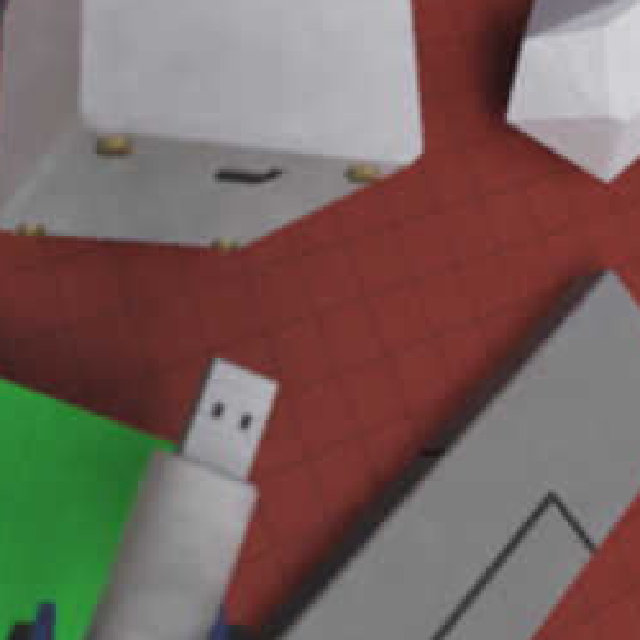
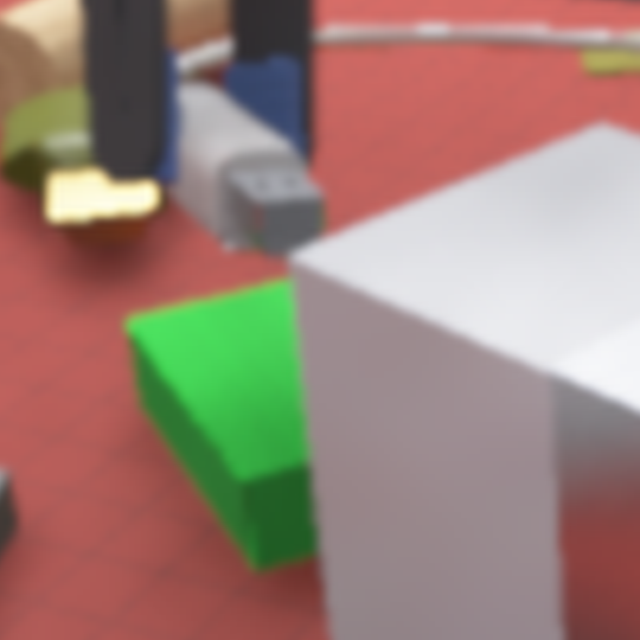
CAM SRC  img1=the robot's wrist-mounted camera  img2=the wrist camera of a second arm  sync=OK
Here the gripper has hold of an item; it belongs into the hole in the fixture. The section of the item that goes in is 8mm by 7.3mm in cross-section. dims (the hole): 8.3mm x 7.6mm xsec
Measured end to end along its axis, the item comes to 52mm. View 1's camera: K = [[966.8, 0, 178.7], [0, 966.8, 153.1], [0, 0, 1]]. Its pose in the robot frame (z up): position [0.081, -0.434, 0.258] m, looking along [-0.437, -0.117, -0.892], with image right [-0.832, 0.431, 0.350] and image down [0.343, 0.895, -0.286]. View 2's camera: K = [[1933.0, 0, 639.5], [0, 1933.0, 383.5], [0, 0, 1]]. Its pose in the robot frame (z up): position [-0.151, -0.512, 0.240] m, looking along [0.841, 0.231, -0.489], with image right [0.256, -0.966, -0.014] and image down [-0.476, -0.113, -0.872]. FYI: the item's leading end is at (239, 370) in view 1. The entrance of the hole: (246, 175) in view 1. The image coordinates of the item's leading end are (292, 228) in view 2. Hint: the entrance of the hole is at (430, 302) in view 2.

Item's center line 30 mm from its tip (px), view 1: (149, 625)
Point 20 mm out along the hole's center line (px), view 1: (250, 329)
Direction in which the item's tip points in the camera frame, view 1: [0.35, -0.88, 0.31]
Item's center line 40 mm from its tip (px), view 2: (196, 144)
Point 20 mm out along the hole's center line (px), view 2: (309, 250)
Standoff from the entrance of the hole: 25.1 mm
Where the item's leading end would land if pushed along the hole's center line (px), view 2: (442, 291)
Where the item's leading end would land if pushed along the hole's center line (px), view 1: (235, 172)
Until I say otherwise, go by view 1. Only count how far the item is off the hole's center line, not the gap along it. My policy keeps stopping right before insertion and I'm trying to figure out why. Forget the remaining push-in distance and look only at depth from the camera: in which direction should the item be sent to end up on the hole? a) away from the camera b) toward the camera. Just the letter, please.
a
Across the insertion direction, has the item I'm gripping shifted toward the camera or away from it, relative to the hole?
It has shifted toward the camera.
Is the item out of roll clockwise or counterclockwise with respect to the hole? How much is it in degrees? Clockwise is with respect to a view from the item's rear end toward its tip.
Counterclockwise, 7.6°
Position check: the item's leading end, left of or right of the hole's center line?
Left
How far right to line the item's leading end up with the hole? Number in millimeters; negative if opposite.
1.4
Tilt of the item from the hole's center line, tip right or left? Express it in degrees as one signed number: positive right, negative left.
20.8
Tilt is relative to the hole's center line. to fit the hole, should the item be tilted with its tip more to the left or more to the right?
left
